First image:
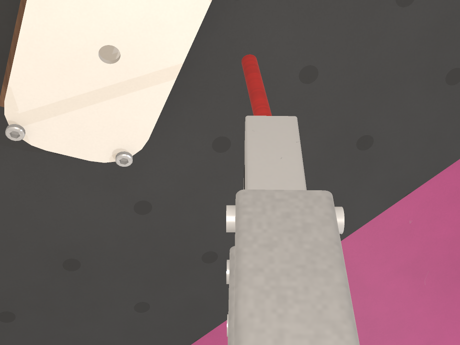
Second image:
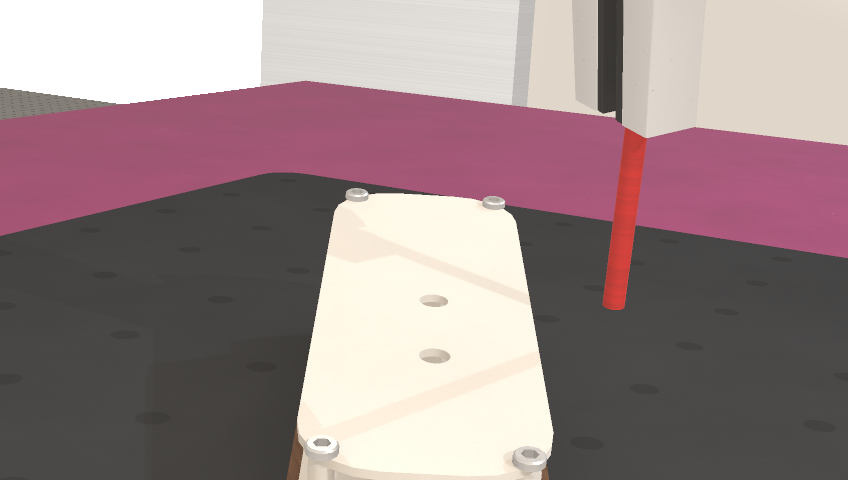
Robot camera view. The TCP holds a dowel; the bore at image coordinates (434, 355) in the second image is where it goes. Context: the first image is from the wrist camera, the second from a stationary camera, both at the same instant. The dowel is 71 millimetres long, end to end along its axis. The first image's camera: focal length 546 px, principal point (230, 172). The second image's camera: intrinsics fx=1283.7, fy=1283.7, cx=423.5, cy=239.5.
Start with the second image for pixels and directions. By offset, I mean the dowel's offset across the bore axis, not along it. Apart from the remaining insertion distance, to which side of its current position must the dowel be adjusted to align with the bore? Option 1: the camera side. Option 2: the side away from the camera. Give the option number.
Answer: 1
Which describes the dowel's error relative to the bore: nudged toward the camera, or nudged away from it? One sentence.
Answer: It's nudged away from the camera.
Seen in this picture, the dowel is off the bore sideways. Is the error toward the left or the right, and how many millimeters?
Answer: Toward the right, 37.3 mm
